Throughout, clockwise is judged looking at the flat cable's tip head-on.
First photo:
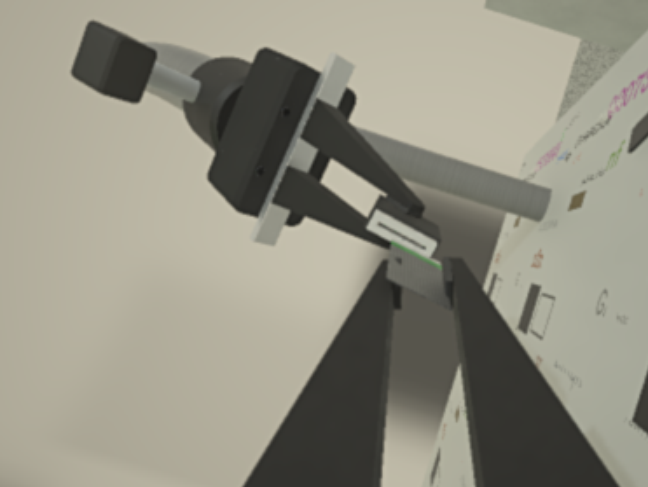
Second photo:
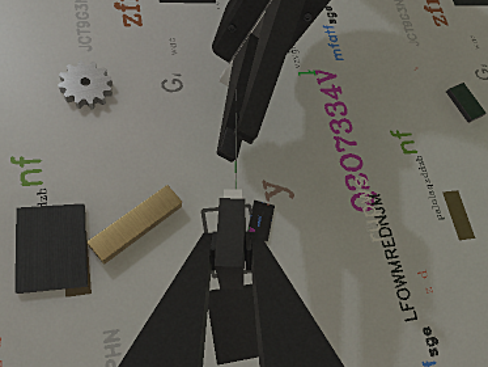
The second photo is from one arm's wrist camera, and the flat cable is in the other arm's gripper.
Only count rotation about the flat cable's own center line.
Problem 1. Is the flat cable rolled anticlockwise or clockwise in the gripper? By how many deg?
30° anticlockwise

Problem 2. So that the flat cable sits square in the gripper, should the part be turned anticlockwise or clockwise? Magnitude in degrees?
30° clockwise
